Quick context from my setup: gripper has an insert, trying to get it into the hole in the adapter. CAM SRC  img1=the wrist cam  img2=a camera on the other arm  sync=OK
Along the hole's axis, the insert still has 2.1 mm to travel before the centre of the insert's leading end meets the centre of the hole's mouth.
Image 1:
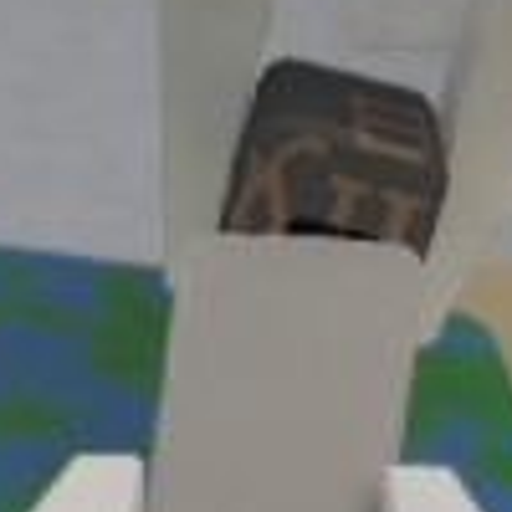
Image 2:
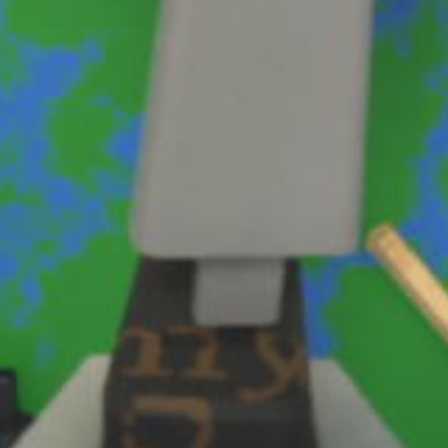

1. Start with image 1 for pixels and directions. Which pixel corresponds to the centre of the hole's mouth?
(330, 246)
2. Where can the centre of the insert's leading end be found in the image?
(305, 249)
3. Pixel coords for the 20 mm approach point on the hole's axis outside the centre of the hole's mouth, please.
(336, 352)
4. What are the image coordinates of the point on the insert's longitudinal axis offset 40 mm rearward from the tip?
(273, 468)
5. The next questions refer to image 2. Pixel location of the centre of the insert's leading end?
(234, 317)
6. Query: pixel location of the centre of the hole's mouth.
(208, 337)
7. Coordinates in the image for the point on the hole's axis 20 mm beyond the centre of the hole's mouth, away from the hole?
(211, 127)
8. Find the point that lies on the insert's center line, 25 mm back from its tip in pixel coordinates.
(261, 52)
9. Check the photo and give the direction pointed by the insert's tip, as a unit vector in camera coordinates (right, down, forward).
[-0.08, 0.96, 0.28]
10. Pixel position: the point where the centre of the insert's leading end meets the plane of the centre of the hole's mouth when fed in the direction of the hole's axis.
(234, 338)
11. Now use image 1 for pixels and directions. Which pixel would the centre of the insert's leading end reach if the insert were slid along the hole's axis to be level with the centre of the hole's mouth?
(305, 239)
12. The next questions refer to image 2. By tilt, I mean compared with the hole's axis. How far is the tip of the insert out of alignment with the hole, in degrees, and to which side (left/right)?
4.0 degrees, left
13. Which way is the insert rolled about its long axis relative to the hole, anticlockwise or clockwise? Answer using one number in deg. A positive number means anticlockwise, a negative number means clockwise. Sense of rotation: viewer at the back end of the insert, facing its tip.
13.3
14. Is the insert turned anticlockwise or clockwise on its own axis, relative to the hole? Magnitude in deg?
Anticlockwise, 13.3°
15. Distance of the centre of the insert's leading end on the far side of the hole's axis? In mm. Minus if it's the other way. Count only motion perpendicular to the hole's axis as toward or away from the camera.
-0.1
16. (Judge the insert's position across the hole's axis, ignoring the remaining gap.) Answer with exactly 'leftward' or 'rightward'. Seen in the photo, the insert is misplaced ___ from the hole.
rightward
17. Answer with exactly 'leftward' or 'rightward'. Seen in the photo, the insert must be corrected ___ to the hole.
leftward
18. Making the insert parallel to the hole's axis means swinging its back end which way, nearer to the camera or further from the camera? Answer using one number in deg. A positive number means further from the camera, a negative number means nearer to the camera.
2.5
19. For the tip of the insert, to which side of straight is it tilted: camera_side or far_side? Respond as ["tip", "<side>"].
["tip", "far_side"]
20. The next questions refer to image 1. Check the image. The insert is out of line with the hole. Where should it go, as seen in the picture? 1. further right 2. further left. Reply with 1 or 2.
1
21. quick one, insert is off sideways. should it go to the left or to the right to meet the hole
to the right
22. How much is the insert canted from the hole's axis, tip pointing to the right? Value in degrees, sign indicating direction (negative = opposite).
3.2
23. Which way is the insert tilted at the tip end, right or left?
Right
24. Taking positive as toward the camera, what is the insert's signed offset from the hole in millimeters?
+0.7 mm
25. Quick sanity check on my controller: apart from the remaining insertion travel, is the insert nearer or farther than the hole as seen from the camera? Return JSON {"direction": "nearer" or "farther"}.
{"direction": "nearer"}
